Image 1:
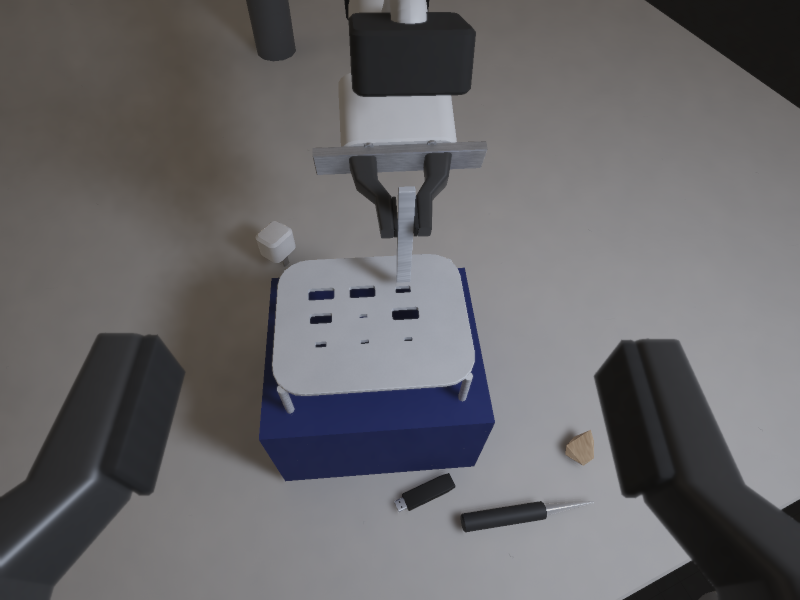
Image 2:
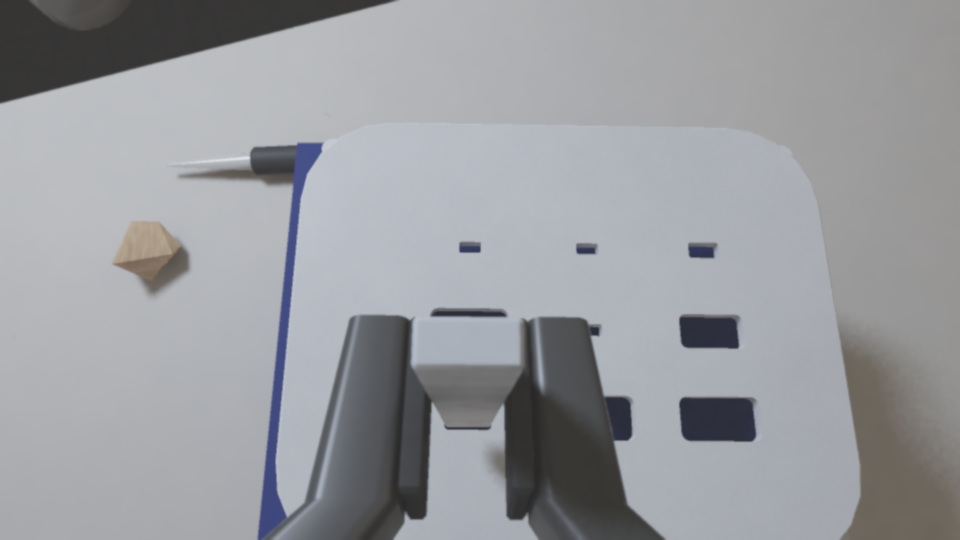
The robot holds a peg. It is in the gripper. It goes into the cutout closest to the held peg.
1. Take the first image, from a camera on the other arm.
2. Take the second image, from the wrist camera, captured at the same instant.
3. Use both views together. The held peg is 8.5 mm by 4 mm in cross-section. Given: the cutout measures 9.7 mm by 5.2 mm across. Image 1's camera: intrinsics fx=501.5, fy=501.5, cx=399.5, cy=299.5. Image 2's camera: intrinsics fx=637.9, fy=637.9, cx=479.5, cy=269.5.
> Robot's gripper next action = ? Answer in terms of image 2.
It's lined up and straight, so guide it straight in.
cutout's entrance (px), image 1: x=403, y=289
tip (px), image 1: x=403, y=280
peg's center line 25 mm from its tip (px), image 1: x=404, y=253
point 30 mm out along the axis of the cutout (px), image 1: x=404, y=259
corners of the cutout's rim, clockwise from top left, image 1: x=395, y=286, x=410, y=285, x=411, y=292, x=395, y=293
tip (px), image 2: x=467, y=415
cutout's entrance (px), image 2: x=468, y=416
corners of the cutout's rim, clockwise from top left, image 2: x=444, y=403, x=492, y=403, x=492, y=430, x=443, y=429
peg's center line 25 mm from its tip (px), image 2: x=468, y=403
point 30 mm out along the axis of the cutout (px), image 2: x=468, y=403
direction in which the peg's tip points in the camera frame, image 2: [-0.02, 0.29, 0.96]
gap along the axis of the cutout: 9.2 mm
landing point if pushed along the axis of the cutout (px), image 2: x=467, y=419
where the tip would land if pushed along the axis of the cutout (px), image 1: x=402, y=288
